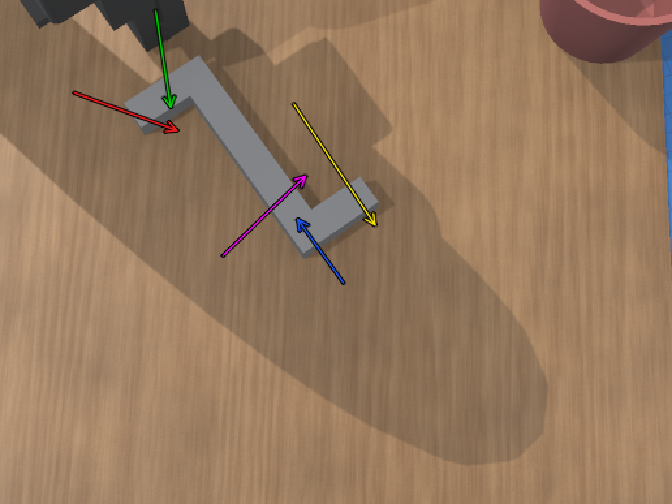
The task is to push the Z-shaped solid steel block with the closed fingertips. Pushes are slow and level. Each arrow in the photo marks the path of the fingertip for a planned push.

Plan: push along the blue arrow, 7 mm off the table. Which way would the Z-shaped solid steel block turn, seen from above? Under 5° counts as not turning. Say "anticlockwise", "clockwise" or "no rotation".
no rotation
